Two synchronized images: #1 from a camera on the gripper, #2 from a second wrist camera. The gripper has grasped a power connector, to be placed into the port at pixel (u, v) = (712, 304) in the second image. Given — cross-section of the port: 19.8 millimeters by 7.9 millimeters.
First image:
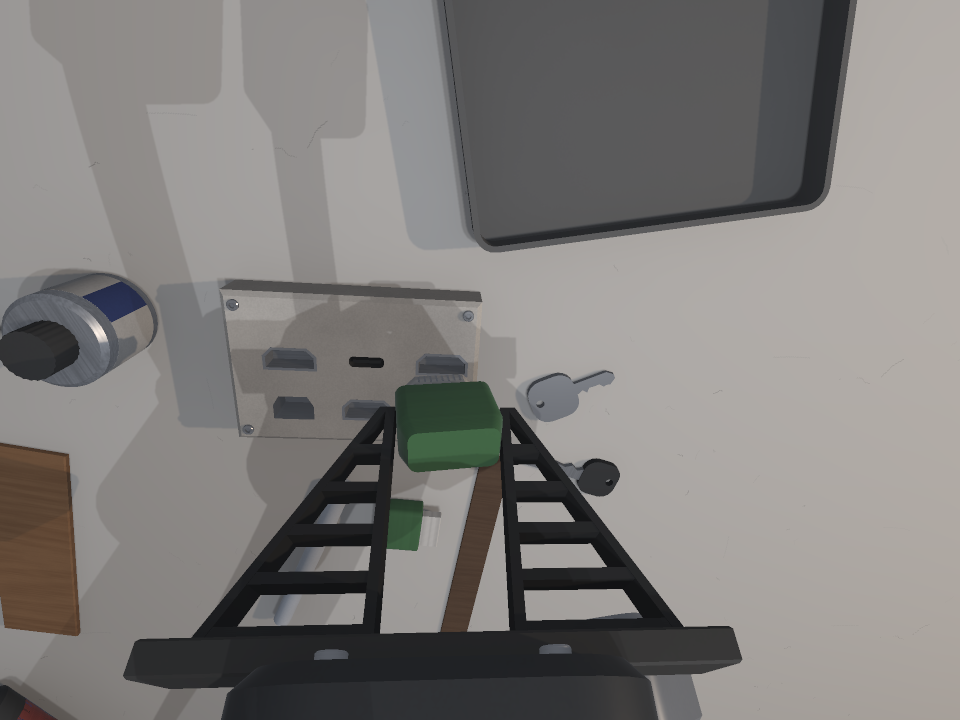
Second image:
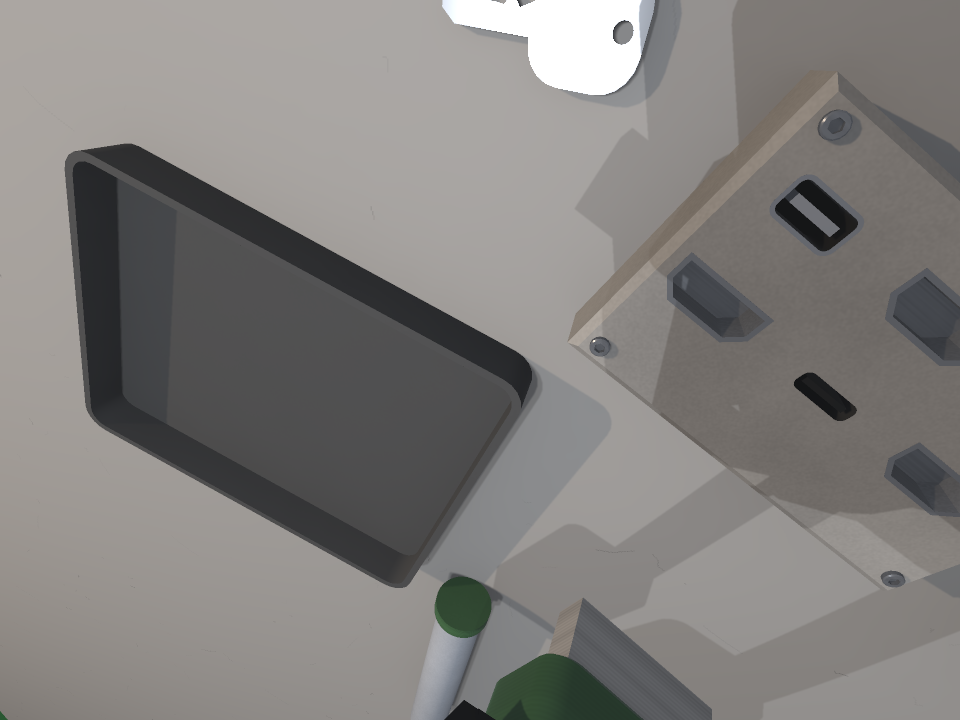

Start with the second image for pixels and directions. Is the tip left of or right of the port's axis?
left
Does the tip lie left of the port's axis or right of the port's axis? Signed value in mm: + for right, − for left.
-16
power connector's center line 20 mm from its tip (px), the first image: [447, 423]
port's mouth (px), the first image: [441, 365]
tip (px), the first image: [438, 386]
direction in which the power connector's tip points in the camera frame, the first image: [-0.19, -0.42, 0.89]
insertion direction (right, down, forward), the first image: [-0.05, -0.38, 0.92]
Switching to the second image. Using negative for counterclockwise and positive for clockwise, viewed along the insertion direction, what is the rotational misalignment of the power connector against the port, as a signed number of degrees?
-2°
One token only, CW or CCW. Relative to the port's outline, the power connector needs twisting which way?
CW
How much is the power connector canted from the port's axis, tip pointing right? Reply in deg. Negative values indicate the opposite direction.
4
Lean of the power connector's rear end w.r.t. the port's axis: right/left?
left
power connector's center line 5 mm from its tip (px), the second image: [620, 701]
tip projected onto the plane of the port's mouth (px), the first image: [442, 315]
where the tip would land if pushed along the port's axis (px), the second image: [636, 372]
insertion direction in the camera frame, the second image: [0.28, -0.49, 0.82]
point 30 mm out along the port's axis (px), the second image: [733, 381]
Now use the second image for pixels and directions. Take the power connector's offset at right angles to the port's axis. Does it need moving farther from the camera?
No.
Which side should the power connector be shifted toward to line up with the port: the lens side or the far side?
the lens side
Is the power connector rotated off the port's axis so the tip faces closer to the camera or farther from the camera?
farther
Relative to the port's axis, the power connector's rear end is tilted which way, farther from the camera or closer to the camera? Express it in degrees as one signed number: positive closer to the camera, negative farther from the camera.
8
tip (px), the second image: [625, 661]
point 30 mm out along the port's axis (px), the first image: [440, 397]
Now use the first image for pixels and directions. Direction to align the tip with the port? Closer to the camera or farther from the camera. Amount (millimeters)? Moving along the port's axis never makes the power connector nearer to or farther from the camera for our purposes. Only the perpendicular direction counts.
22 mm farther
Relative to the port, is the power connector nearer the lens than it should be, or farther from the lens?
Nearer
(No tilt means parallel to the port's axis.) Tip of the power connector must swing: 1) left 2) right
2
